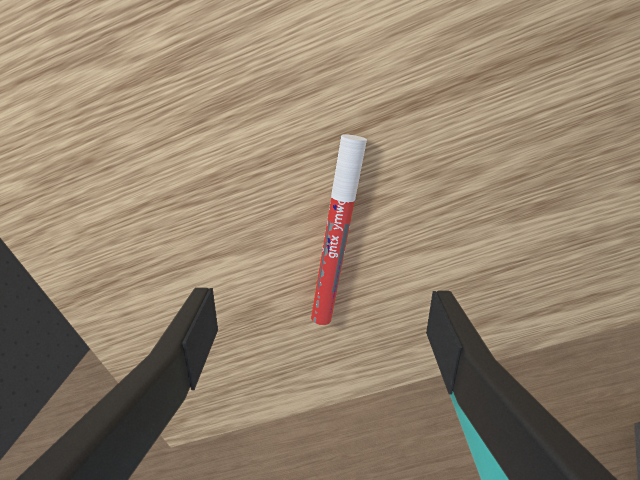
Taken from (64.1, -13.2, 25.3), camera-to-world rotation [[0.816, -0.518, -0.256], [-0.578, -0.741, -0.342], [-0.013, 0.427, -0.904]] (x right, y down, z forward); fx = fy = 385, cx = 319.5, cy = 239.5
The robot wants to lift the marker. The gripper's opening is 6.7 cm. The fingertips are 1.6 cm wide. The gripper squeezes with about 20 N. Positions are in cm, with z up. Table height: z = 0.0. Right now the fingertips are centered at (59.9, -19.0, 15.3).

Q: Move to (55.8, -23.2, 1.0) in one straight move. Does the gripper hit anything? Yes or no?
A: No

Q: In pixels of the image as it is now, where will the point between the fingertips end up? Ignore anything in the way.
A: (311, 258)
